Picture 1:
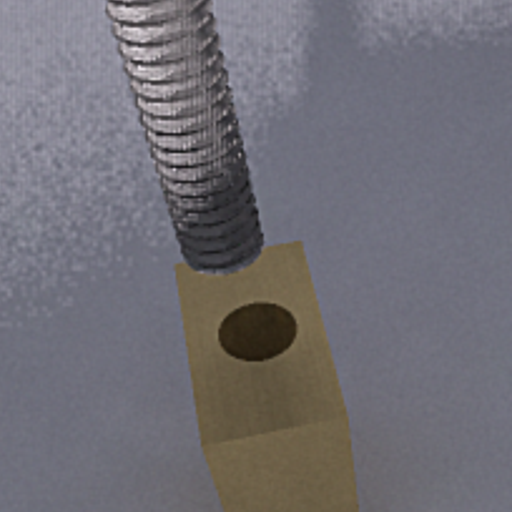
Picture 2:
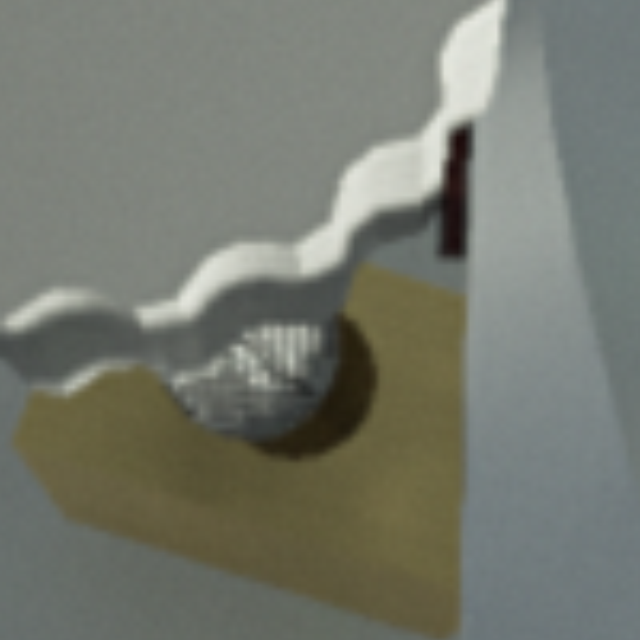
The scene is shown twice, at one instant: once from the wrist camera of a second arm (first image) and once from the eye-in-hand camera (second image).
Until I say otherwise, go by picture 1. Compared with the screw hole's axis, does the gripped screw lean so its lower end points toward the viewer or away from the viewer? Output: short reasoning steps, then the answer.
If it were straight, the gripped screw would be seen about 49° from end-on
It's seen about 53° from end-on
Its top leans 53 - 49 = 4° away from the viewer, so its lower end points toward the viewer
So: Toward

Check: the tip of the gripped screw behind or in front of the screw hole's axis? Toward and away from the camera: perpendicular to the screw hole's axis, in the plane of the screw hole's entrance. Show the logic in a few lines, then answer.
Lower end at (224, 250), screw hole at (257, 331)
Gap along the axis ≈ 23.8 mm
Pushed straight in, it lands at (241, 320)
Its miss has a component of 13.6 px away from the viewer
Scale that way ≈ 2.84 px/mm
Offset = 13.6 / 2.84 = 4.8 mm
So: Behind

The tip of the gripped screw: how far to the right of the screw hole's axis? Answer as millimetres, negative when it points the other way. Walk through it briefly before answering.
Lower end at (224, 250), screw hole at (257, 331)
Gap along the axis ≈ 23.8 mm
Pushed straight in, it lands at (241, 320)
Its miss has a component of 13.6 px to the left
Scale that way ≈ 3.91 px/mm
Offset = 13.6 / 3.91 = 3.5 mm
So: -3.5
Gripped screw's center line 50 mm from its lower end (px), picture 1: (168, 39)
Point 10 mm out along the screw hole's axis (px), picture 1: (251, 303)
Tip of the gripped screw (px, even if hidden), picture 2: (251, 355)
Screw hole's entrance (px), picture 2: (296, 377)
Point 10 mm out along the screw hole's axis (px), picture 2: (298, 362)
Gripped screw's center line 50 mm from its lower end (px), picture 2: (207, 245)
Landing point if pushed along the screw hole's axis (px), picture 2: (251, 393)
